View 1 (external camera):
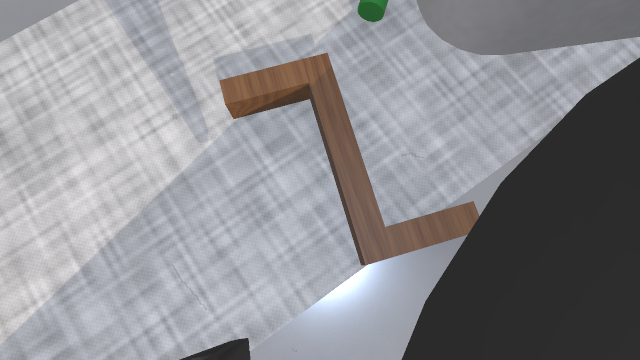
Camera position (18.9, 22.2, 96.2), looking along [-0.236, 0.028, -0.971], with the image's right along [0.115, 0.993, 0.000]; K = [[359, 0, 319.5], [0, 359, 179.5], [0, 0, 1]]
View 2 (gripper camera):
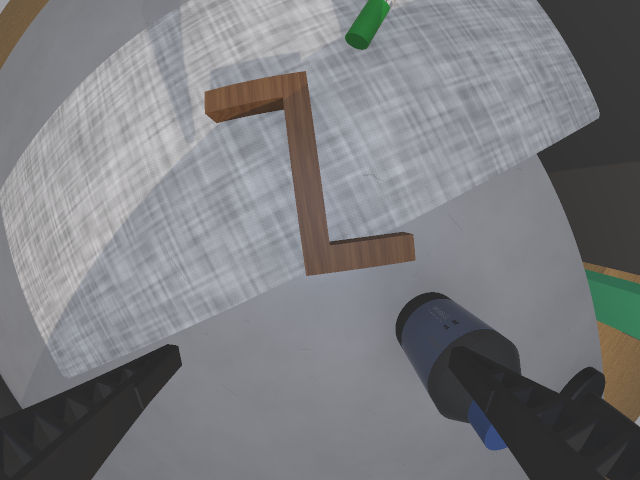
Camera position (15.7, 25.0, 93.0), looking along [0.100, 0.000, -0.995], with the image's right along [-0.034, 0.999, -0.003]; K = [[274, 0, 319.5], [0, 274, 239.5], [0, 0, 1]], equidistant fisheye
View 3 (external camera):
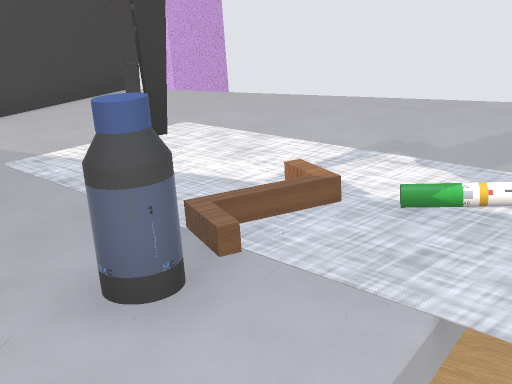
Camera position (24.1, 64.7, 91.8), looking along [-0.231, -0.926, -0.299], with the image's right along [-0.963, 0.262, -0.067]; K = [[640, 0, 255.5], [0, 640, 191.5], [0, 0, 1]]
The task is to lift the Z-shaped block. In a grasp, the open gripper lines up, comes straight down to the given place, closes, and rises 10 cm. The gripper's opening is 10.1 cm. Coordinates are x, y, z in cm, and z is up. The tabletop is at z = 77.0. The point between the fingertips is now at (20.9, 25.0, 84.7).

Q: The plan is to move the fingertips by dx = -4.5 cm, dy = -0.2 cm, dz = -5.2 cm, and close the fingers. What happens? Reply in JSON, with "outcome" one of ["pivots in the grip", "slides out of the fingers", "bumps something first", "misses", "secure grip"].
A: {"outcome": "misses"}

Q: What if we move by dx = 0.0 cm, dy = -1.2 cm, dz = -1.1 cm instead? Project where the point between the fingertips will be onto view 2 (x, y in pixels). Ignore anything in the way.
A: (281, 349)

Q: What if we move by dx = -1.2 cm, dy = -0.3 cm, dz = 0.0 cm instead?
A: (304, 334)
